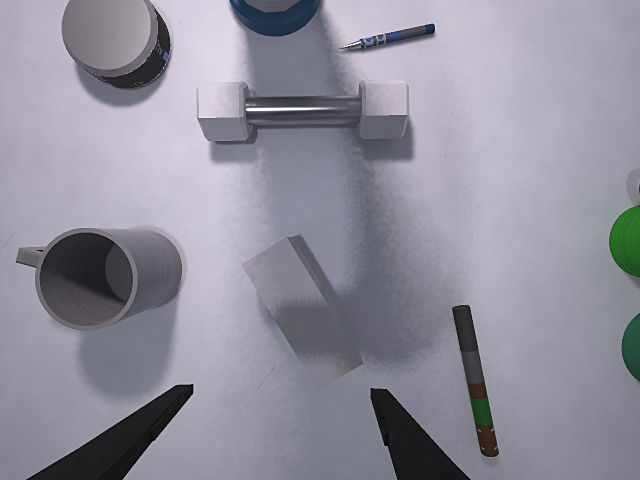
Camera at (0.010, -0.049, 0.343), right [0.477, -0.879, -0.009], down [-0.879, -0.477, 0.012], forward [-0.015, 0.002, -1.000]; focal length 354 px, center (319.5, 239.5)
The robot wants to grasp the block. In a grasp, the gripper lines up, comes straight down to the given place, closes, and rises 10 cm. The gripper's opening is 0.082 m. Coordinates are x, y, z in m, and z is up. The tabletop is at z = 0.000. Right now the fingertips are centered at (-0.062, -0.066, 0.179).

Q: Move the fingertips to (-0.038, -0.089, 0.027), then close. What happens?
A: A finger hits the block on the way in.

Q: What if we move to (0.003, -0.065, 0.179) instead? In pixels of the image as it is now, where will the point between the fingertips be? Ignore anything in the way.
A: (347, 266)

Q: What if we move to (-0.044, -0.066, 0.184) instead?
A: (300, 359)

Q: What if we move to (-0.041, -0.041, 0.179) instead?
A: (256, 325)

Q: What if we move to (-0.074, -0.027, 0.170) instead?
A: (203, 364)
